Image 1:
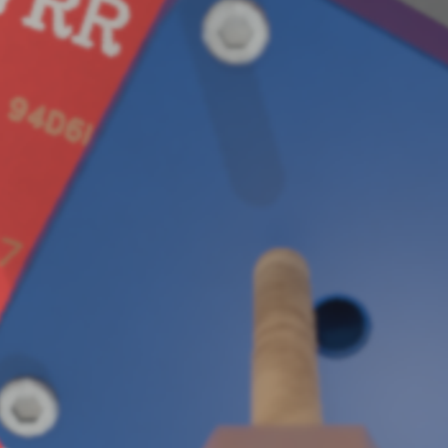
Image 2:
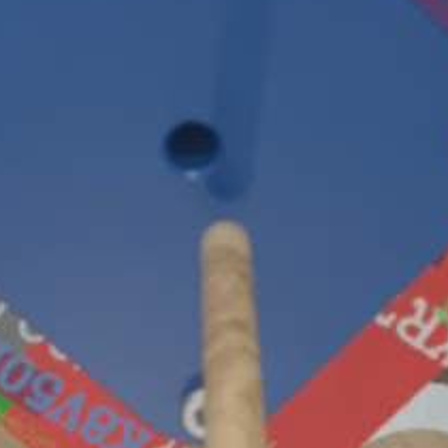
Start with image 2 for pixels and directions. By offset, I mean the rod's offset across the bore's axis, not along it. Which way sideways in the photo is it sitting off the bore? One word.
right
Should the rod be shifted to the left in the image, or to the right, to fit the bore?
It should be shifted to the left.
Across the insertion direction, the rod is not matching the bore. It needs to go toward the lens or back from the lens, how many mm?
Toward the lens, 7.1 mm.
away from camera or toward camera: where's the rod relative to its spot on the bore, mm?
away from camera, 7.1 mm
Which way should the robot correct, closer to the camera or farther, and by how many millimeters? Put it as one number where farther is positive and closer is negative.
-7.1 mm
